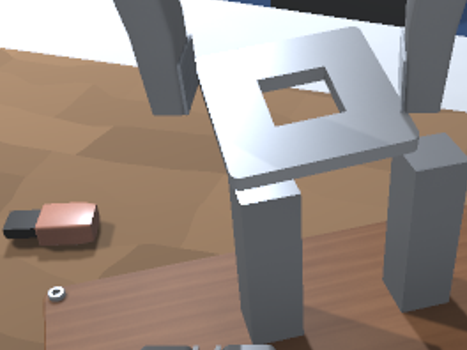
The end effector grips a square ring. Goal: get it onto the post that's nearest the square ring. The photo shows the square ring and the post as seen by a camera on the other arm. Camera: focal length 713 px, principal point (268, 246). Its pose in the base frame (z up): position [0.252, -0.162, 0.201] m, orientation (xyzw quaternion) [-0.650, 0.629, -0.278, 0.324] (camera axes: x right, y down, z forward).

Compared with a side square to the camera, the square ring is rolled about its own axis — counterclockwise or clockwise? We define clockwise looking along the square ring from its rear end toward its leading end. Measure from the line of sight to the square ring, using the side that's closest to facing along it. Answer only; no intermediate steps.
counterclockwise
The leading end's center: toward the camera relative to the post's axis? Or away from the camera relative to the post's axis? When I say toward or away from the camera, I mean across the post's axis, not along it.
toward
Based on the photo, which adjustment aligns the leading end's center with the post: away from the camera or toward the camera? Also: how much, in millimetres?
away, 8 mm
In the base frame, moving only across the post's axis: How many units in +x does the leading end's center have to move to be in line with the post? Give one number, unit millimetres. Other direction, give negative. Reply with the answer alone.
7
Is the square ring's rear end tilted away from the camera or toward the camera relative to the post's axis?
toward
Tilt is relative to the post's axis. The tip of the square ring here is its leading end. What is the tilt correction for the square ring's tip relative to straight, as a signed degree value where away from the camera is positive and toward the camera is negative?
-13°
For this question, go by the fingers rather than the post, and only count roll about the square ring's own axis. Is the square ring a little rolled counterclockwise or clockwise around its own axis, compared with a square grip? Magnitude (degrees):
counterclockwise, 20°
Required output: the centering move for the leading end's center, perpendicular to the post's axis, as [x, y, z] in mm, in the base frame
[7.0, 12.1, 0.0]
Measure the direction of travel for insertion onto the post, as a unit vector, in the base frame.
[0.00, 0.00, -1.00]
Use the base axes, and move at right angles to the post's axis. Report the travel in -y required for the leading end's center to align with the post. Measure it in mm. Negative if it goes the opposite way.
-12
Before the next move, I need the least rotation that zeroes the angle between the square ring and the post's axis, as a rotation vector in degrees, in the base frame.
[-1, 13, 0]
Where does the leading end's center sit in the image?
(300, 109)
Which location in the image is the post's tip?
(263, 182)
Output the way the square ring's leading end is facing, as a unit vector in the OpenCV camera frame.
[0.04, 0.61, 0.79]
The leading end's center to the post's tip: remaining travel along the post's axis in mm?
29 mm
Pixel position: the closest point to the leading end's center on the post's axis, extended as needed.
(258, 97)
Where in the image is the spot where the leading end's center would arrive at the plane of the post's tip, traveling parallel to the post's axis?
(302, 195)
